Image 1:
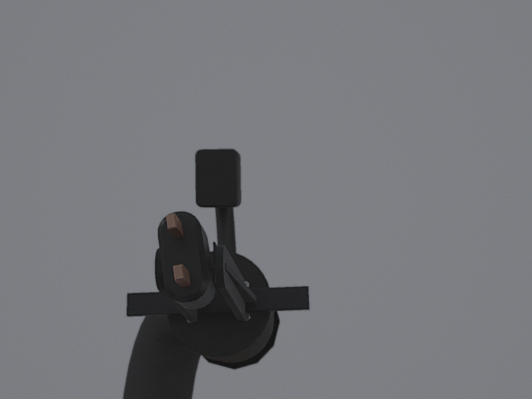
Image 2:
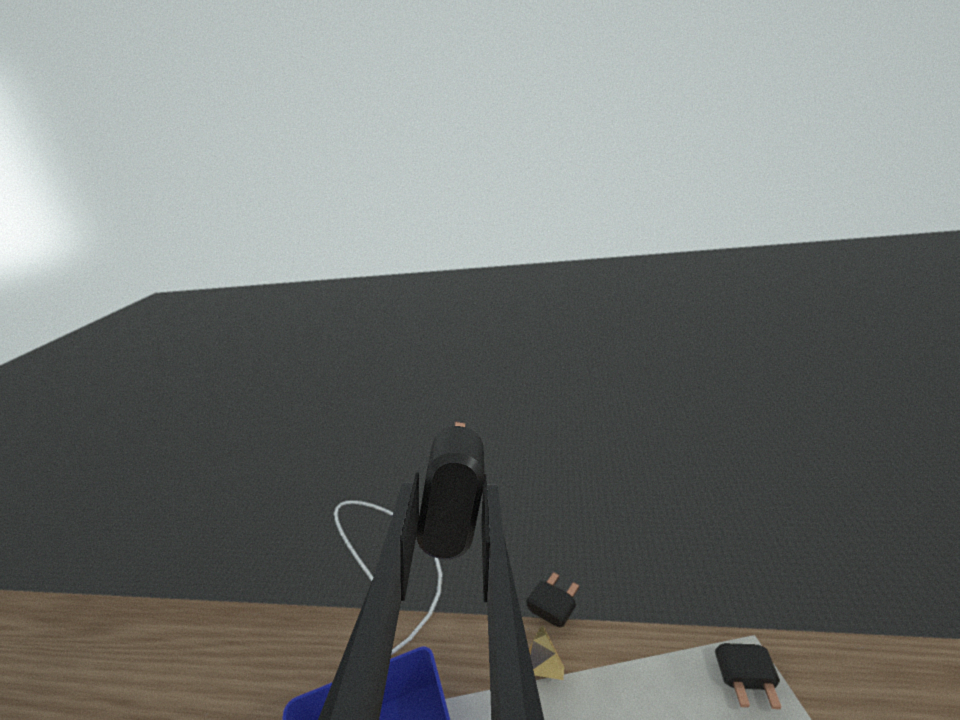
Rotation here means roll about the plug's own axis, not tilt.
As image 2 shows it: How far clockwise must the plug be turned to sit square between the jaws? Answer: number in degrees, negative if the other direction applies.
-8

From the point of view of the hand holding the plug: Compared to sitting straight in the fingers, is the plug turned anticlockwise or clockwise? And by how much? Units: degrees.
Clockwise, 8 degrees

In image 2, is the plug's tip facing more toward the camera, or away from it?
Away
